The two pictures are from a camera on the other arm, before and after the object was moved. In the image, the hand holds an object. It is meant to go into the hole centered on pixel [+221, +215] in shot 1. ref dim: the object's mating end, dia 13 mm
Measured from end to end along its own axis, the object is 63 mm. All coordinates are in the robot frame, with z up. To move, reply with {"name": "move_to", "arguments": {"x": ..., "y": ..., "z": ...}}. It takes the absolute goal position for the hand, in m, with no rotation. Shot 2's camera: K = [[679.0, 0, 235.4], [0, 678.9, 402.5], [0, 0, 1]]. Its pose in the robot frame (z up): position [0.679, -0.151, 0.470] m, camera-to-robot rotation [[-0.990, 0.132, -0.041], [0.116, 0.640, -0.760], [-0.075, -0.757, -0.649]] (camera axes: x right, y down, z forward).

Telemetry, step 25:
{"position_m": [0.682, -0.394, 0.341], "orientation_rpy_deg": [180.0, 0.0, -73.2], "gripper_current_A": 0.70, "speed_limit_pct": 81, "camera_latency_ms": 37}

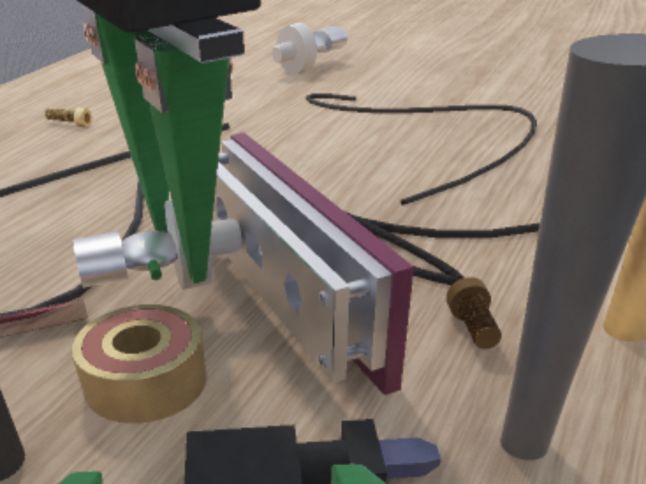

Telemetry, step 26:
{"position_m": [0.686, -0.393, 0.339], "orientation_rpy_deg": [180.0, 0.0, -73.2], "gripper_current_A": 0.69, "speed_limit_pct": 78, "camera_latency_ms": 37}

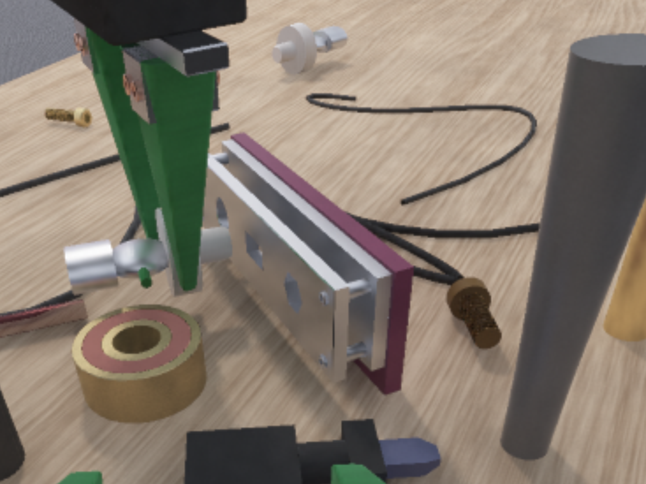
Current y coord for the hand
-0.393
